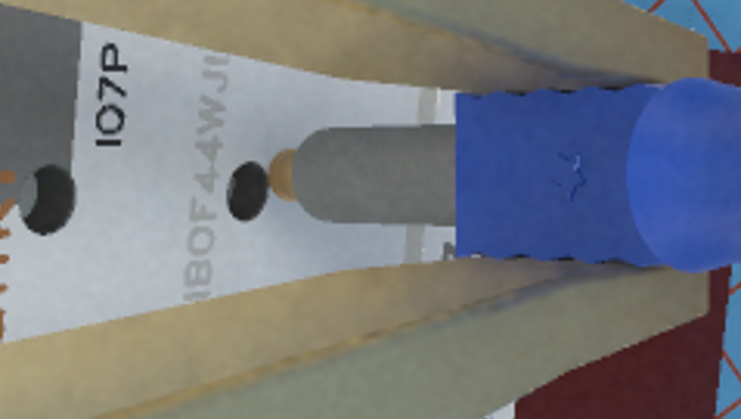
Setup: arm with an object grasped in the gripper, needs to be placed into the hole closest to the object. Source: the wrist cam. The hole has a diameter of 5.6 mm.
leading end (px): x=289, y=175
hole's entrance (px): x=248, y=191
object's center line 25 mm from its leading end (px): x=444, y=175
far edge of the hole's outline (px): x=266, y=194
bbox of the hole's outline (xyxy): [228, 163, 267, 219]
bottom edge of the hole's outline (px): x=243, y=219
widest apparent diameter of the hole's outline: 56 px
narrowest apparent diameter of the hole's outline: 38 px
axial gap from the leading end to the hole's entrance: 1.8 mm
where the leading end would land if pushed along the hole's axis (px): x=275, y=172
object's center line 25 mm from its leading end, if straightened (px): x=501, y=209
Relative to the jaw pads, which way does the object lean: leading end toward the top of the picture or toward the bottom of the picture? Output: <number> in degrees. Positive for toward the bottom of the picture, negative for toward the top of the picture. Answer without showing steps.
0
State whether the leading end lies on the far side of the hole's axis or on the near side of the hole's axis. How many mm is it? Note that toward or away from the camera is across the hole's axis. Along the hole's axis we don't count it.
3.5 mm to the far side
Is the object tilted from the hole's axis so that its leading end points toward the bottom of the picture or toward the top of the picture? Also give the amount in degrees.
5° down
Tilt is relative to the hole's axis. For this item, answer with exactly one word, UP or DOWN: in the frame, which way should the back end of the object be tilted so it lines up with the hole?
DOWN
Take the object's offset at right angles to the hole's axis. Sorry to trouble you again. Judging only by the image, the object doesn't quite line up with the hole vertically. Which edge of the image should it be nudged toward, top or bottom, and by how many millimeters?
Bottom, 2.3 mm
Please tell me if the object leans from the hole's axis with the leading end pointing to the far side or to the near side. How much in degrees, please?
19° to the far side
